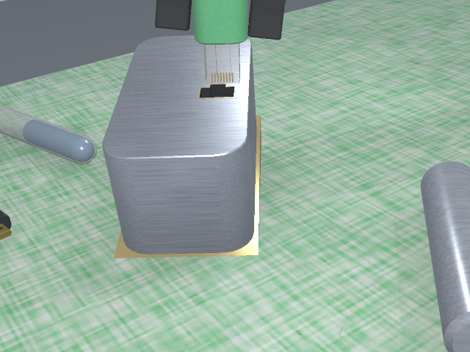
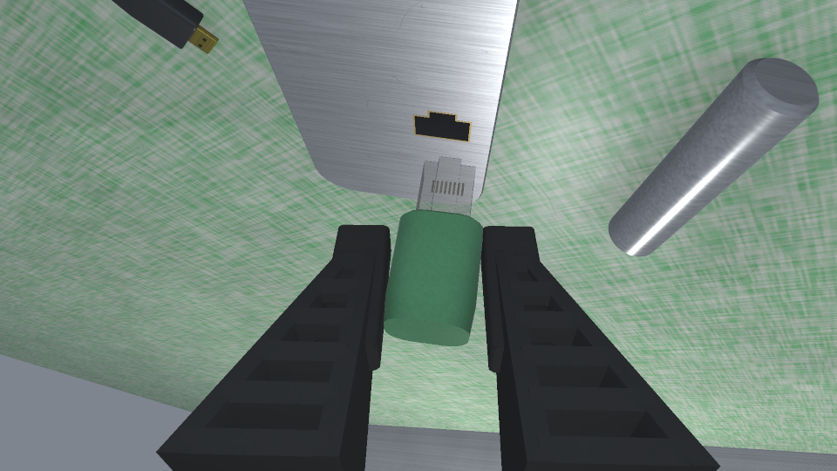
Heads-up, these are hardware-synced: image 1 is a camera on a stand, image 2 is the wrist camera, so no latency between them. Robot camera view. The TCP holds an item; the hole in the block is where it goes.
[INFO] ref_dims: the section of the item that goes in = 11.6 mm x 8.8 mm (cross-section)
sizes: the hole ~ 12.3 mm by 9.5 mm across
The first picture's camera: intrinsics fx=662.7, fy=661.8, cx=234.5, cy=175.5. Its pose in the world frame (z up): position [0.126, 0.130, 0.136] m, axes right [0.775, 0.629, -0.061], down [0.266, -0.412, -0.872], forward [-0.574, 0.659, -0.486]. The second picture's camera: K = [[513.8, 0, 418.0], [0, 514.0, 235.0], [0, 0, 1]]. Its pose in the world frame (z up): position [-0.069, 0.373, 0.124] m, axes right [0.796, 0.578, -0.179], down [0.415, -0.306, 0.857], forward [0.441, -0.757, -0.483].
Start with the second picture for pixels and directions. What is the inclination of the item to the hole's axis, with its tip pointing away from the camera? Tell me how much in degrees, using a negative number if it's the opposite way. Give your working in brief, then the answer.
If it were straight, the item would be seen about 61° from end-on
It's seen about 54° from end-on
Its rear end leans 61 - 54 = 7° closer to the camera, so its tip points farther from the camera
Answer: 7

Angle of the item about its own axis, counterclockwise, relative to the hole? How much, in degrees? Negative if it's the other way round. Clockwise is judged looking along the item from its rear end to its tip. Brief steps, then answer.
Across its tip, its midline runs from [424, 168] to [474, 174]
Matched to the hole, that would run from [424, 168] to [474, 174]
So it's rolled about 0°
Answer: 0

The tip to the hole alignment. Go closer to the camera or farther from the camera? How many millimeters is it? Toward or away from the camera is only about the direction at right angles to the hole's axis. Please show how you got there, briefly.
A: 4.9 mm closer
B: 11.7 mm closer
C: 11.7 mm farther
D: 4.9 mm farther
The second picture: tip at [449, 171], hole at [441, 128]
The first picture: tip at [223, 80], hole at [217, 92]
Let g be the gap along the axis, d the offset away from the second picture's camera, and s the offset to the right in the second picture
s ≈ 3.4 mm
In the second picture it looks 9.1 mm out along the axis: 0.84 g + 0.55 d - 0.01 s = 9.1
In the first picture it looks 4.0 mm out along the axis: 0.87 g - 0.48 d - 0.09 s = 4.0
Solving: g = 7.7 mm, d = 4.9 mm
Answer: A

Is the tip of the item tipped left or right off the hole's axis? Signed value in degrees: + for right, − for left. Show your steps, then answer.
Tip at [449, 171]
30 mm back along its center line: [432, 292]
If it were straight, that would be at [427, 297]
The difference has a component of 3.6 px right
At about 4.89 px/mm, that's 3.6 / 4.89 = 0.7 mm
Its rear end leans asin(0.7 / 30) = 1° that way, so its tip points left
Answer: -1

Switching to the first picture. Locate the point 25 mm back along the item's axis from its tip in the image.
[220, 8]

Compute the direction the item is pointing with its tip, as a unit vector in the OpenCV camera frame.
[0.03, 0.87, 0.50]

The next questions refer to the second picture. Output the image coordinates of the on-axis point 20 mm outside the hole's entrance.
[426, 208]

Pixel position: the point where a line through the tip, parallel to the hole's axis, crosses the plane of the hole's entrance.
[454, 143]

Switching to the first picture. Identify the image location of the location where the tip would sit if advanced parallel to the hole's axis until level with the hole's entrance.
[224, 99]

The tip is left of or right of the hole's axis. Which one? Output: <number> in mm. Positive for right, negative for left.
2.5

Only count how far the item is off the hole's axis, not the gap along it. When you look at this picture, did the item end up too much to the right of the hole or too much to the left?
right

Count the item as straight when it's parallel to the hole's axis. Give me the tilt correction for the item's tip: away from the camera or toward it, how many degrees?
Away from the camera, 7°
